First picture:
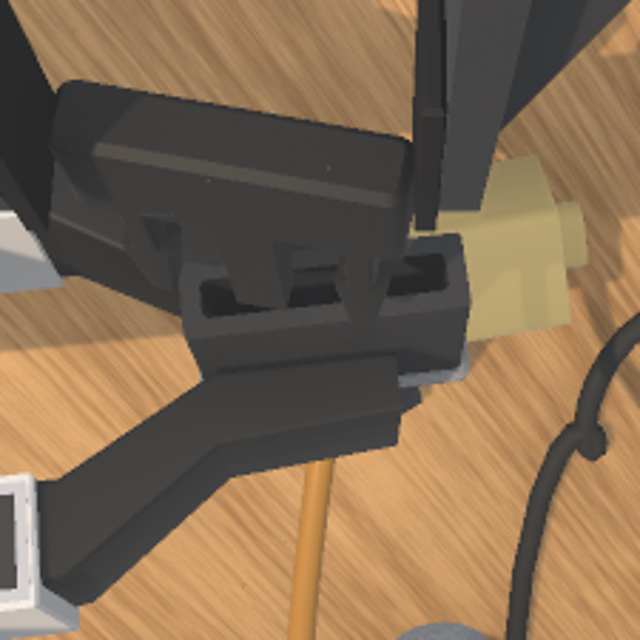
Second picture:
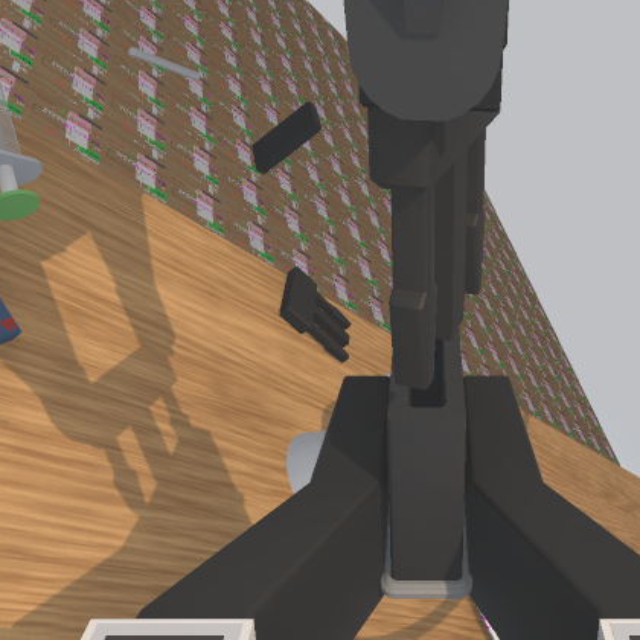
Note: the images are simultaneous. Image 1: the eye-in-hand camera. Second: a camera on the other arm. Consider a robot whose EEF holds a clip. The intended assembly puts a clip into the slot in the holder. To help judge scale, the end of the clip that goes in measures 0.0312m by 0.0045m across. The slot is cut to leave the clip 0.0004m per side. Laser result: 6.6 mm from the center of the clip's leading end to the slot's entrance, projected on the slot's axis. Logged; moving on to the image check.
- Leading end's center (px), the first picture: (266, 291)
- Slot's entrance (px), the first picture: (324, 285)
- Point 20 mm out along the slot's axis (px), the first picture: (316, 225)
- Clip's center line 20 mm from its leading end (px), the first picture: (250, 229)
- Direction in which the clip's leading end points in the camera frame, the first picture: [0.00, 0.34, 0.94]
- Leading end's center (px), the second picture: (442, 329)
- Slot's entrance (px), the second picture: (426, 340)
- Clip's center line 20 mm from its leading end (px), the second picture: (444, 197)
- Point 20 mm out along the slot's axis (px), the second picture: (426, 221)
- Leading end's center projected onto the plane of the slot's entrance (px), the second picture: (442, 368)
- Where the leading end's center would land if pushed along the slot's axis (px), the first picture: (270, 308)
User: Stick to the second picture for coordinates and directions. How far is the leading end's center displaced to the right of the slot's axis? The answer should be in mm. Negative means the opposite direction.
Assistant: 2.4
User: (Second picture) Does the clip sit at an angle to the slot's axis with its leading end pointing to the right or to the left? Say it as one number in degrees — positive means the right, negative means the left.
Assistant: 0
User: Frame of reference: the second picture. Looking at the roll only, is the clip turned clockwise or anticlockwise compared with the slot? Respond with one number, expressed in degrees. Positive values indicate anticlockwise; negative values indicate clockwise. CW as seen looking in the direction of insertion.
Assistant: -18
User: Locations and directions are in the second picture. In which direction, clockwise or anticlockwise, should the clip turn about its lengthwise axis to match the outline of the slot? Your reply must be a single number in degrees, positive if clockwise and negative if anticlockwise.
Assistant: -18
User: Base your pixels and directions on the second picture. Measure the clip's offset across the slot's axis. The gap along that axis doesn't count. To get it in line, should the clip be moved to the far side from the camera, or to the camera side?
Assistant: To the far side from the camera, 7.2 mm.
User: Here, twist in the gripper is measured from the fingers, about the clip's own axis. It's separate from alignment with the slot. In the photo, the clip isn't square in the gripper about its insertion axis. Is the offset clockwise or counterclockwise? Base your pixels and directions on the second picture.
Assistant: Clockwise
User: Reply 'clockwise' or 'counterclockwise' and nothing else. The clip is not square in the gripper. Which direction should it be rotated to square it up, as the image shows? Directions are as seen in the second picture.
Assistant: counterclockwise
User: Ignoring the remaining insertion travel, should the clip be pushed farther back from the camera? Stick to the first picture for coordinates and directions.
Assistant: Yes.
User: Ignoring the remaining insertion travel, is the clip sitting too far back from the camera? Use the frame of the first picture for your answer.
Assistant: No.
